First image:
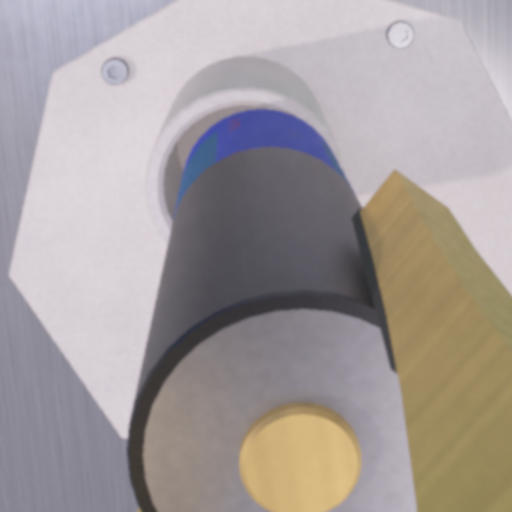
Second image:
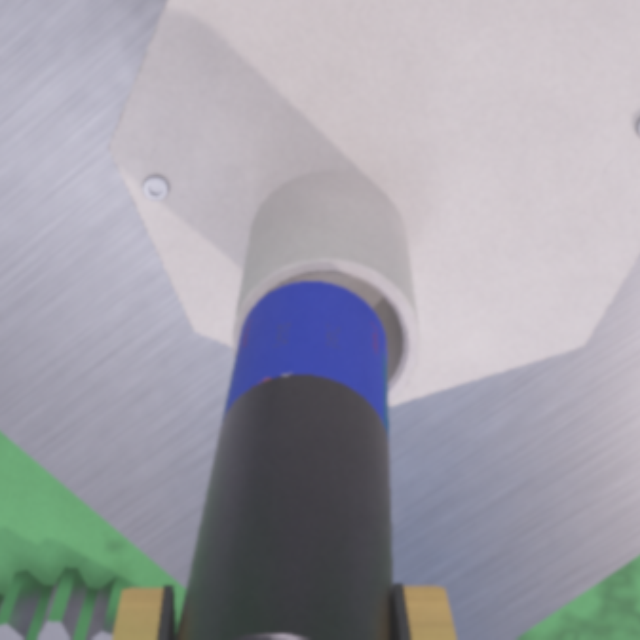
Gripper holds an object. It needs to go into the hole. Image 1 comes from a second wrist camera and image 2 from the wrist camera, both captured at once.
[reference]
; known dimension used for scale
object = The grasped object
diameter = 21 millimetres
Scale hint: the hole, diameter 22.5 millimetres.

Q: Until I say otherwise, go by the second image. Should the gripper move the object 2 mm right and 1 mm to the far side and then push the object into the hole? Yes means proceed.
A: Yes. It's already straight, so go ahead.
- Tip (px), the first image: (261, 186)
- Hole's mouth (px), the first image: (246, 188)
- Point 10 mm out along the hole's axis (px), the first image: (246, 208)
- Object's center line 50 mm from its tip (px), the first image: (281, 329)
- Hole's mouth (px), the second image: (325, 345)
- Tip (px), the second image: (312, 345)
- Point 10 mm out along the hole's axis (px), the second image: (325, 381)
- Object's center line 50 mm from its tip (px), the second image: (291, 580)
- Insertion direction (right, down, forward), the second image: [0.06, -0.36, 0.93]
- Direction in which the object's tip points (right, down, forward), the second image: [0.08, -0.36, 0.93]
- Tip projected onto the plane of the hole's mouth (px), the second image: (313, 338)
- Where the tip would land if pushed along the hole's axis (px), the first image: (261, 182)
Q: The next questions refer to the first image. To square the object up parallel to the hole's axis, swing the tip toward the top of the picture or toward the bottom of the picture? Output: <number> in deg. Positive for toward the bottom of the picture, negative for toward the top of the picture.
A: -1
